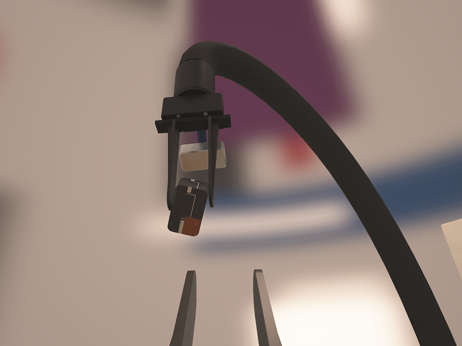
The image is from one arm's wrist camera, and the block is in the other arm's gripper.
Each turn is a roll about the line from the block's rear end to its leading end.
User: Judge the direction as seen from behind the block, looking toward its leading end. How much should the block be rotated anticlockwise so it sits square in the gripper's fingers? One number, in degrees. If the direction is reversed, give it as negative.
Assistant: -19
